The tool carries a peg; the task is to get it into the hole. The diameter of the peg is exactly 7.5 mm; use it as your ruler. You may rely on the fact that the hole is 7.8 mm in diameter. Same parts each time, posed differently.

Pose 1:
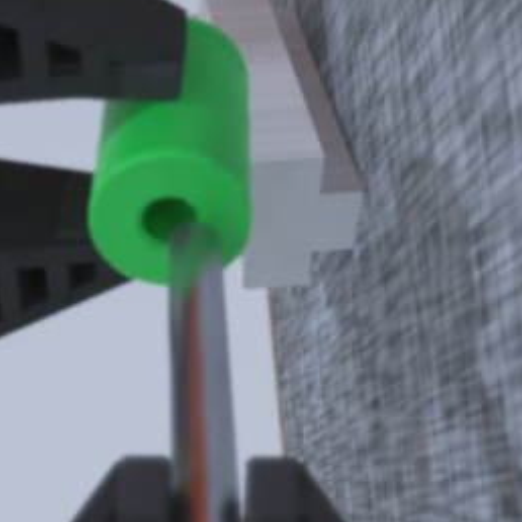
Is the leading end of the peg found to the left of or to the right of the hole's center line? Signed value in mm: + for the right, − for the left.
3.5
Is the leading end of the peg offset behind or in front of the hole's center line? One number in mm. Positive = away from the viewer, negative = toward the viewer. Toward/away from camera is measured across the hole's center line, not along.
2.6
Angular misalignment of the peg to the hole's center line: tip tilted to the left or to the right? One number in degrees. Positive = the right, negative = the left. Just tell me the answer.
-2
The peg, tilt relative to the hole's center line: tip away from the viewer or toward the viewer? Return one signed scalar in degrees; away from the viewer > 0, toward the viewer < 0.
4
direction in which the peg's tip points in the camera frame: [0.02, -0.71, 0.70]

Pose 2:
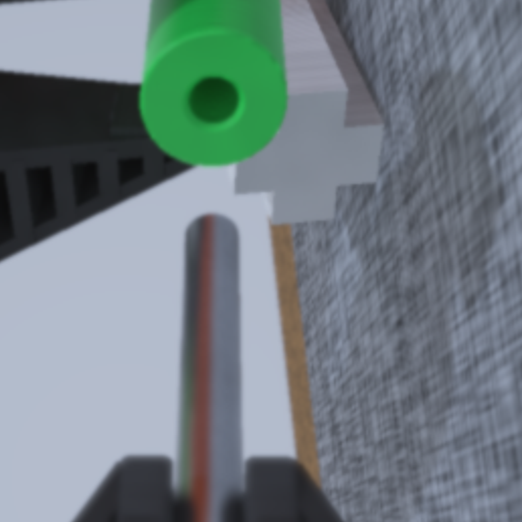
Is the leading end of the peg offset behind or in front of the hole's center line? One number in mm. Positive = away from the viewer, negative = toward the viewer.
4.3
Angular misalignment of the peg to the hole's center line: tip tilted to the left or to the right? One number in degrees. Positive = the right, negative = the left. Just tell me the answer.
0
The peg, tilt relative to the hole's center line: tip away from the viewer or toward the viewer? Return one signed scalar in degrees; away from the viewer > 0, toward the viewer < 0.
0
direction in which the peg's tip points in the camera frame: [0.06, -0.73, 0.68]

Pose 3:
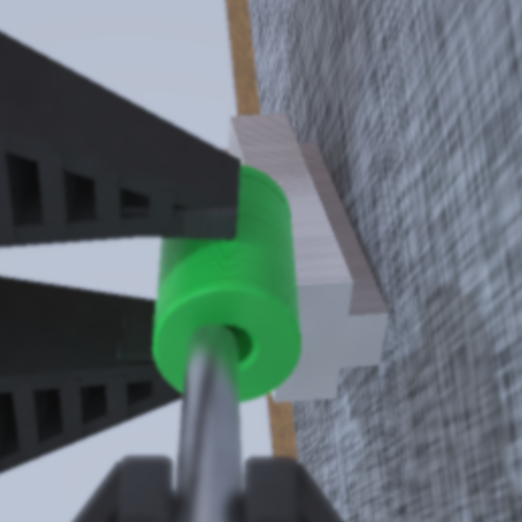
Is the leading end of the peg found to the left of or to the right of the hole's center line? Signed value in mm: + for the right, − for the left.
-2.3
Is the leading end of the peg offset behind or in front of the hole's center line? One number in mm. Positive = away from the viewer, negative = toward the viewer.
-2.9
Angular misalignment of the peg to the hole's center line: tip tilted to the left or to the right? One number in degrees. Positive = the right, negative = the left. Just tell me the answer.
0
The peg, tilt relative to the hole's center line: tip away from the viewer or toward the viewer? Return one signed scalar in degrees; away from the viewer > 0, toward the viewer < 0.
19
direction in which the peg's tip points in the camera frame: [0.08, -0.43, 0.90]

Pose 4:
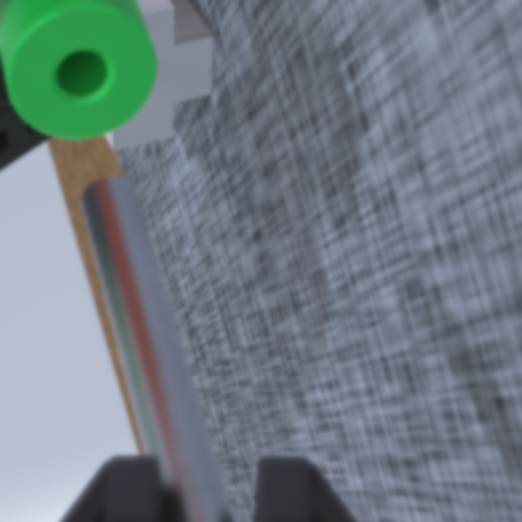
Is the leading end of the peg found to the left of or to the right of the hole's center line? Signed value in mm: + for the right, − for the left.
-1.0
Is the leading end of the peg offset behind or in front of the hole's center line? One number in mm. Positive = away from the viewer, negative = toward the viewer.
-1.0
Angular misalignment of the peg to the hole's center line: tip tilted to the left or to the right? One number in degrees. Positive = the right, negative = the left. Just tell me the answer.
0
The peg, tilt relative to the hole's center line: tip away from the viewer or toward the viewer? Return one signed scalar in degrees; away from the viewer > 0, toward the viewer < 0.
-1
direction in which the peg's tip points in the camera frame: [-0.19, -0.81, 0.55]

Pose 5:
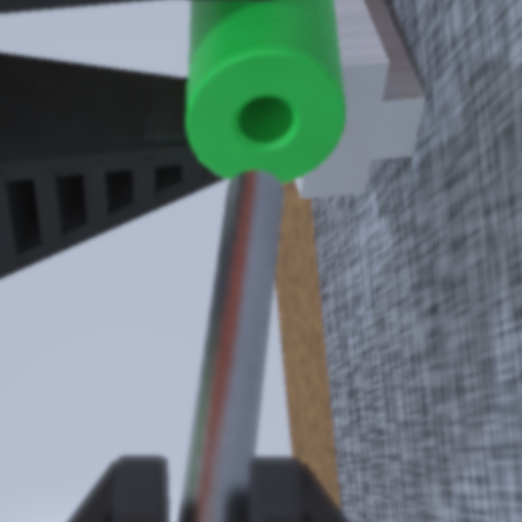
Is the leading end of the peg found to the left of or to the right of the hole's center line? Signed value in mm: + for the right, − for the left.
-1.7
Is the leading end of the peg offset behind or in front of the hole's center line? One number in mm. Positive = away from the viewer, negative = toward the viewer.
-1.0
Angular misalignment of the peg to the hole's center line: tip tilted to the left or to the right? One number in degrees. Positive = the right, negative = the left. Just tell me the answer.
6
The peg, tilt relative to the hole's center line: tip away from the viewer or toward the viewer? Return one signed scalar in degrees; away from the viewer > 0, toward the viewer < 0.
-2
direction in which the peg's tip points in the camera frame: [0.15, -0.82, 0.55]

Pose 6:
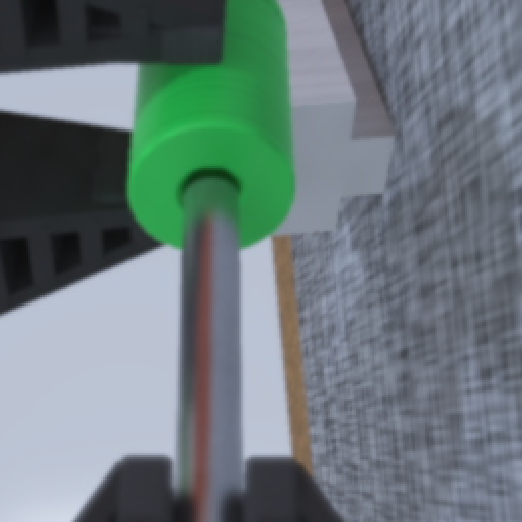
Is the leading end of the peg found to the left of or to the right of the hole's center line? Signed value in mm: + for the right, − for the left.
0.0
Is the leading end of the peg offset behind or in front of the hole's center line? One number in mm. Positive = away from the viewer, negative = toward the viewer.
0.0
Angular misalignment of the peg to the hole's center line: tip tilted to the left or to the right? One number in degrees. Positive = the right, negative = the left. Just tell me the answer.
0
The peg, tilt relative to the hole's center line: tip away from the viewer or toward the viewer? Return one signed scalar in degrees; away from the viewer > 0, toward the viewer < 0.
0
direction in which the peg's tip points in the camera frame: [0.05, -0.81, 0.58]

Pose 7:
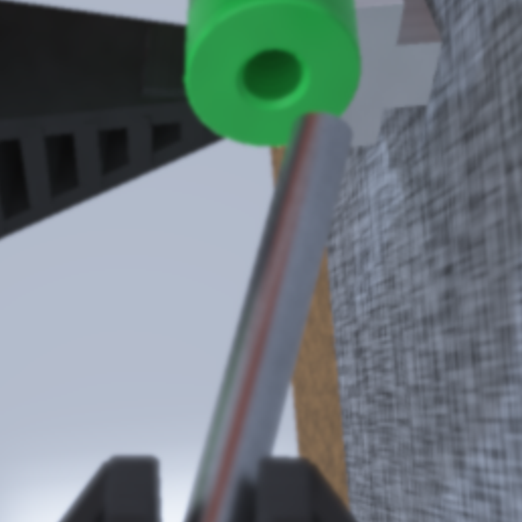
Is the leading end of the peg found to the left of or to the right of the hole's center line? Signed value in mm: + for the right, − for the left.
5.7
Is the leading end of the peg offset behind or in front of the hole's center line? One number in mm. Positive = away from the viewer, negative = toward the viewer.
-0.7
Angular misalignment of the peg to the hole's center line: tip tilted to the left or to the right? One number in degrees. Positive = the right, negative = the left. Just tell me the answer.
15
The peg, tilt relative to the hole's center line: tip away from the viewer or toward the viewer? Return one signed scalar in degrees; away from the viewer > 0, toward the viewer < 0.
-13
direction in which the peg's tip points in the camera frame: [0.27, -0.91, 0.30]

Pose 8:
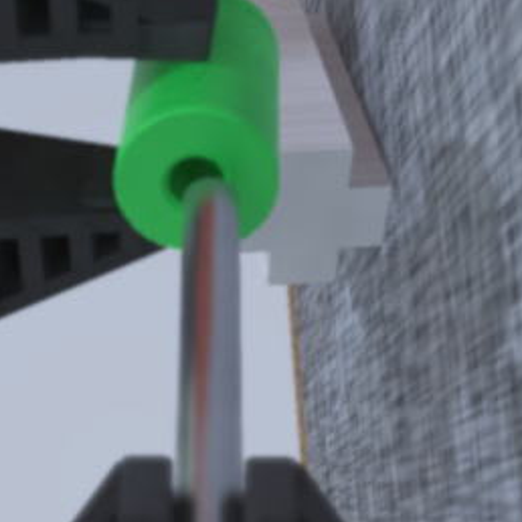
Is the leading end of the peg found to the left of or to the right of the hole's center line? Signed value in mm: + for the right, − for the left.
2.2
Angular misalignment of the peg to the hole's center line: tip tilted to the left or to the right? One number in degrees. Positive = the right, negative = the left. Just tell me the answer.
-2
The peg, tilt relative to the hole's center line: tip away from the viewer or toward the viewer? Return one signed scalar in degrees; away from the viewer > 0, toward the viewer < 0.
-7
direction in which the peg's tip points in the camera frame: [0.05, -0.81, 0.58]
